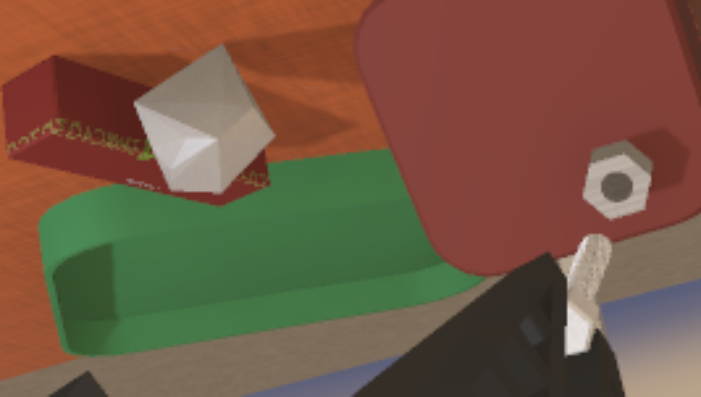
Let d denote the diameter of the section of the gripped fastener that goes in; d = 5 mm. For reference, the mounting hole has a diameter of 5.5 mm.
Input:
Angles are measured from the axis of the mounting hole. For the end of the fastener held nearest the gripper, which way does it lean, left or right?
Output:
left
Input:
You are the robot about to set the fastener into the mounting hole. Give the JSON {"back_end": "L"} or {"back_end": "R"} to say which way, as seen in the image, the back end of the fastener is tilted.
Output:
{"back_end": "L"}
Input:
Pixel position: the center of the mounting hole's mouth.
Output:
[616, 187]
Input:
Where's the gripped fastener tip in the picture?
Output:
[596, 247]
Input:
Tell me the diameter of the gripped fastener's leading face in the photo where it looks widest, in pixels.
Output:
32
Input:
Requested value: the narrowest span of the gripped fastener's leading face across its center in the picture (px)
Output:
28
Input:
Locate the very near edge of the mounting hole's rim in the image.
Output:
[619, 171]
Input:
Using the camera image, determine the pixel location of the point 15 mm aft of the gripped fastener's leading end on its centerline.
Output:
[579, 290]
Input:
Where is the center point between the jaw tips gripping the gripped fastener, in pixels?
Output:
[564, 312]
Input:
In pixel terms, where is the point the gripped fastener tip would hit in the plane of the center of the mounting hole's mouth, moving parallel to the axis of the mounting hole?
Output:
[605, 189]
